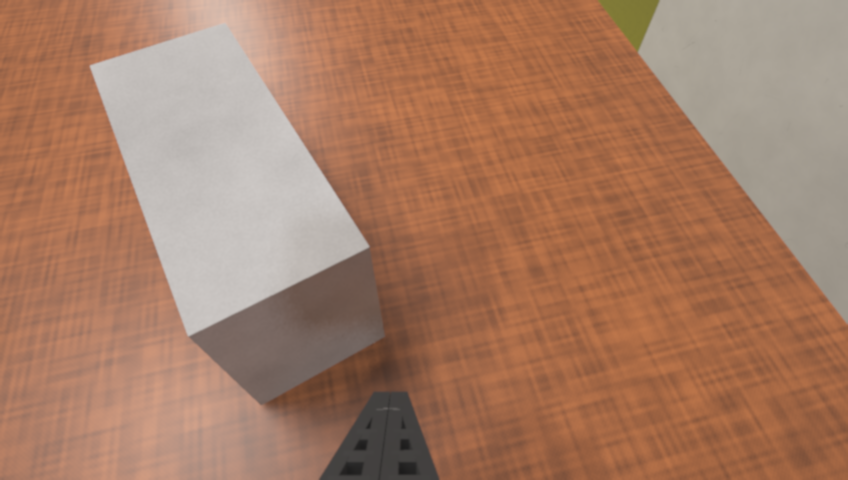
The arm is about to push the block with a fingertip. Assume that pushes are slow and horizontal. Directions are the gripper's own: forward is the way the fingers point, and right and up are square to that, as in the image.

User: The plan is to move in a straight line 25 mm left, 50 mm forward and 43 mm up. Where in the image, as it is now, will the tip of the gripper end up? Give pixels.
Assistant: [319, 198]

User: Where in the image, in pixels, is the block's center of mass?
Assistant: [242, 205]

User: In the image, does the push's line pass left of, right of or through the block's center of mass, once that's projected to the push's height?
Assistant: Right of it

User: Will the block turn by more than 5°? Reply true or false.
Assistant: true
